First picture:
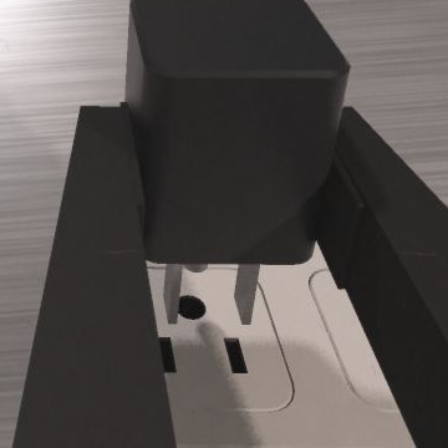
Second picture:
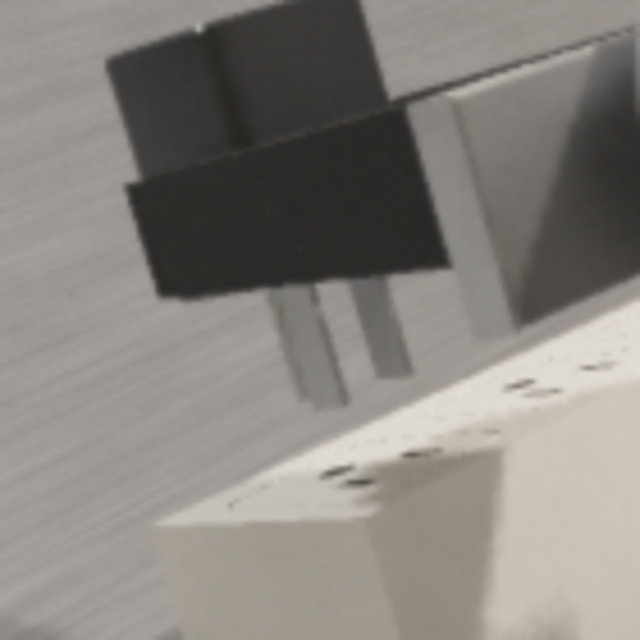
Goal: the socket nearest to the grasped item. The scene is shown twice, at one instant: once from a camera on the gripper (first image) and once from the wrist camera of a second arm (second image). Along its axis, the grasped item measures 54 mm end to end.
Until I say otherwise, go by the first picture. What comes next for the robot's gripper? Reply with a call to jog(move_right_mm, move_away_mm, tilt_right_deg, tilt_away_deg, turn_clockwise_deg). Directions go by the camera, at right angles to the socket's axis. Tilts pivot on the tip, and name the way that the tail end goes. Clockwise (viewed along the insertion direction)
jog(0.0, 0.0, 0, 0, 0)
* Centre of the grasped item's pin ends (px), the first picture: (200,289)
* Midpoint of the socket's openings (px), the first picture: (195,331)
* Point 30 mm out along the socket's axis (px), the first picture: (210,207)
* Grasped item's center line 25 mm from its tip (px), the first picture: (213,180)
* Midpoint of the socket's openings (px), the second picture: (363,469)
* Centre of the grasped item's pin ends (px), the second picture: (340,396)
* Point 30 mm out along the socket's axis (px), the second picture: (302,266)
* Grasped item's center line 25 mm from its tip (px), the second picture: (289,225)
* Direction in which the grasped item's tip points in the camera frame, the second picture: [0.29, 0.95, 0.13]
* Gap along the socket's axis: 1.10 cm
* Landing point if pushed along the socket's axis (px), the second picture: (362,470)
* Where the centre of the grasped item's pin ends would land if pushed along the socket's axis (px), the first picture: (195,331)
